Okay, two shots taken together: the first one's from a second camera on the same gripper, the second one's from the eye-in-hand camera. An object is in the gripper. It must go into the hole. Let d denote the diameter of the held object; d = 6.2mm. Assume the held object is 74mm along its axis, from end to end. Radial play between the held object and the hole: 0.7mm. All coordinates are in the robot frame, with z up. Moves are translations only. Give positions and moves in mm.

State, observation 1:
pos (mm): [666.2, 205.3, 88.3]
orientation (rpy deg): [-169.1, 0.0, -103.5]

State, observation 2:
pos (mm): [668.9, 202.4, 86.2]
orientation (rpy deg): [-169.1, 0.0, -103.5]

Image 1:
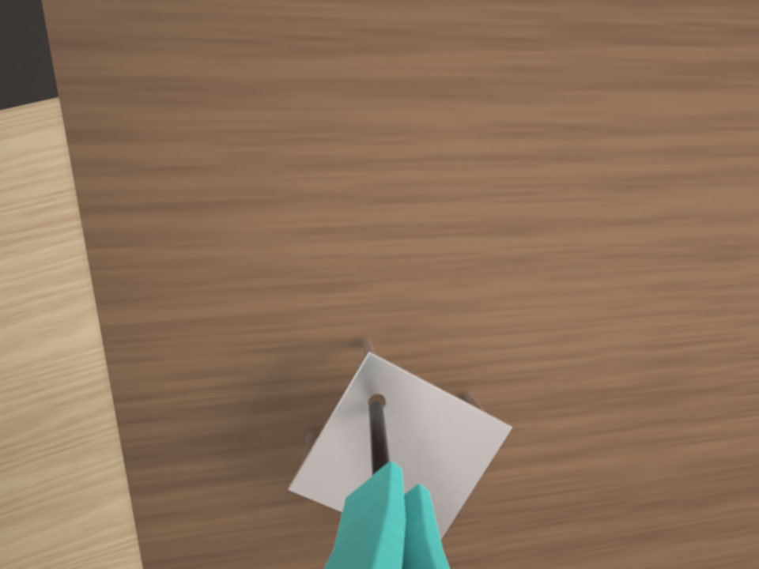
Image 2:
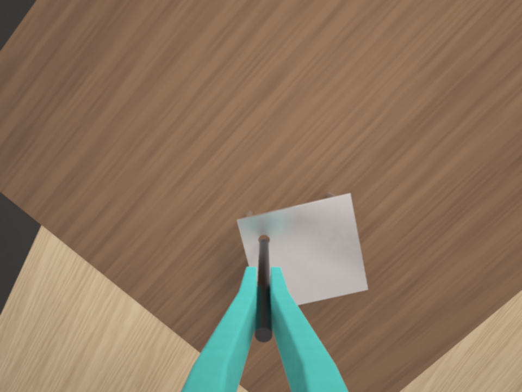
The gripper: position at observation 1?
[666.2, 205.3, 88.3]
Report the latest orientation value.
[-169.1, 0.0, -103.5]
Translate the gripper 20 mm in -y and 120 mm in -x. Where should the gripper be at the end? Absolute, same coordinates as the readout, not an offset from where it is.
[548.9, 182.4, 86.2]
